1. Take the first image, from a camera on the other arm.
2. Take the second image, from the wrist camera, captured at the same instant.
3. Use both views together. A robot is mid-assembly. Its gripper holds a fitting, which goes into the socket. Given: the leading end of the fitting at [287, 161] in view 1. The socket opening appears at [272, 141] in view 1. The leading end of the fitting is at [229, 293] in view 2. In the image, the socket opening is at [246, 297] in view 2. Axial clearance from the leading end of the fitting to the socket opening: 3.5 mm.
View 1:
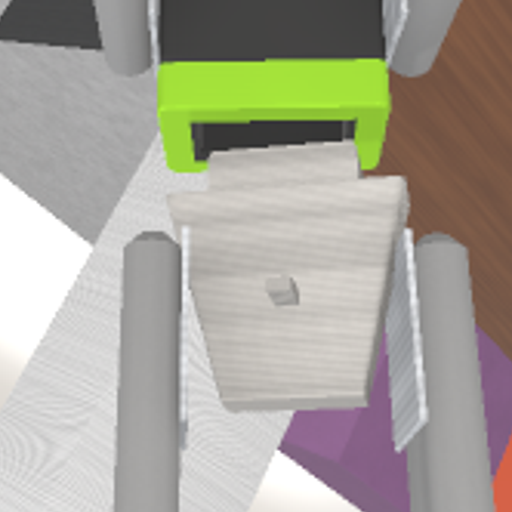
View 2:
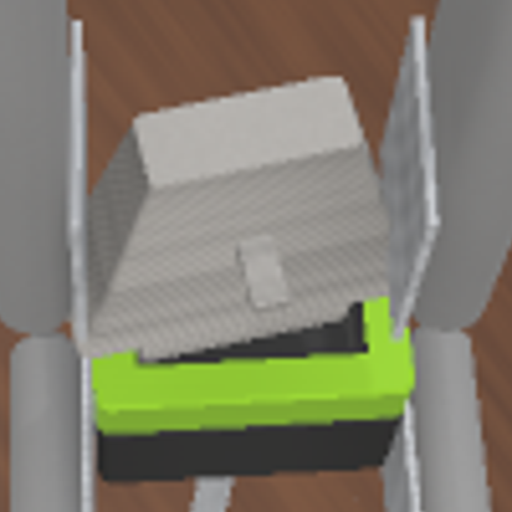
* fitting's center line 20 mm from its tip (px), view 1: [291, 302]
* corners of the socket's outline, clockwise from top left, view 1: [197, 125], [349, 122], [344, 156], [201, 158]
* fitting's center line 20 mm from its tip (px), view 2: [239, 201]
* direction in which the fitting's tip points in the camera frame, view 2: [0.02, 0.41, 0.91]
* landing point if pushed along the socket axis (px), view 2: [228, 307]
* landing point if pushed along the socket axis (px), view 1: [286, 138]

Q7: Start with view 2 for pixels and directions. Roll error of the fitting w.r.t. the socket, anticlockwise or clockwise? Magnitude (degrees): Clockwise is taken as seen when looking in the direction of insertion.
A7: 9° anticlockwise

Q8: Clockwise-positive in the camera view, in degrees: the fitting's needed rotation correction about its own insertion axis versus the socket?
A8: 9°

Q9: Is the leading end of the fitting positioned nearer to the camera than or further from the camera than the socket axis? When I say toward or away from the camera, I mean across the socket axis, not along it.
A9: nearer

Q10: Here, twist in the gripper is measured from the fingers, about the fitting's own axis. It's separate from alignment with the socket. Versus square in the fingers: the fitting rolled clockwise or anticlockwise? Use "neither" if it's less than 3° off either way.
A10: anticlockwise
